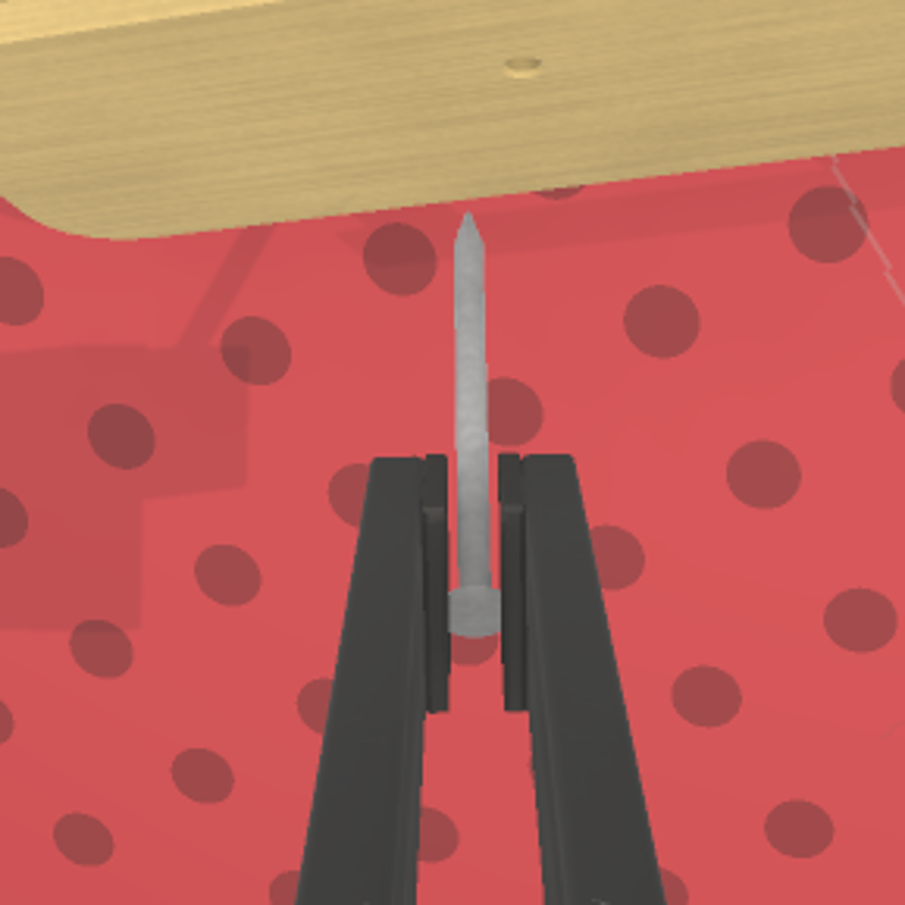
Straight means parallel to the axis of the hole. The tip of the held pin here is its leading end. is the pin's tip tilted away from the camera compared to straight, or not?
yes

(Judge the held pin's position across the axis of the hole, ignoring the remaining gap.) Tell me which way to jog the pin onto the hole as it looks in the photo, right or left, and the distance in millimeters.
Right, 4.2 millimeters

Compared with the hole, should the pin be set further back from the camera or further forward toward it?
Further forward

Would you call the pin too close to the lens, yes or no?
No
